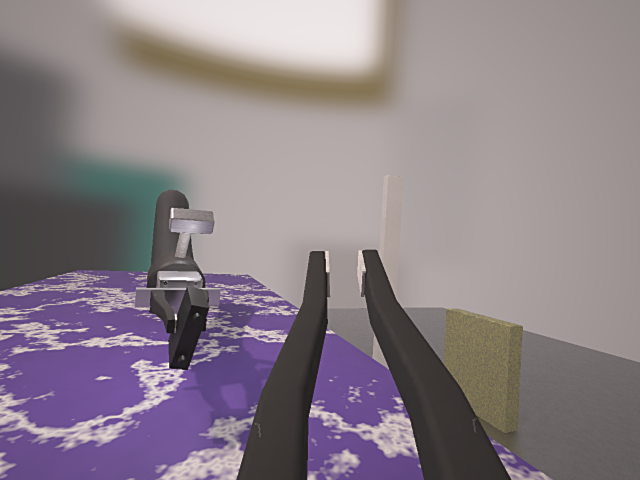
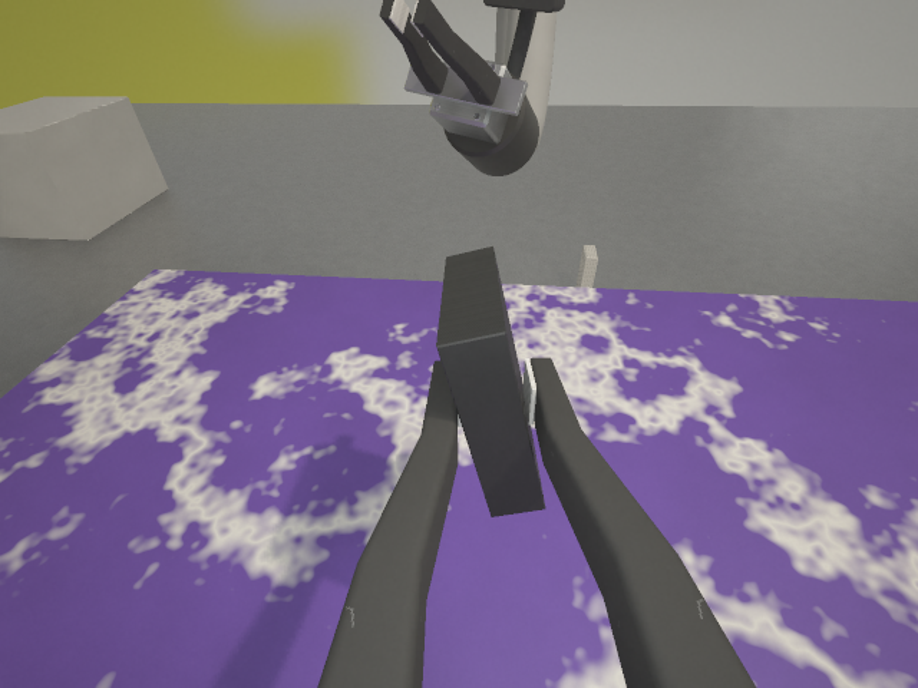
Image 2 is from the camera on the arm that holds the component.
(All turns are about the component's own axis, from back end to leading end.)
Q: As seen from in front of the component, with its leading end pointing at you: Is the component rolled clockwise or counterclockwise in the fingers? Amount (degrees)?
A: Clockwise, 12 deg
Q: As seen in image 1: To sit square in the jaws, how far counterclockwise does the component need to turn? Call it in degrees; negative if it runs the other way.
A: 12
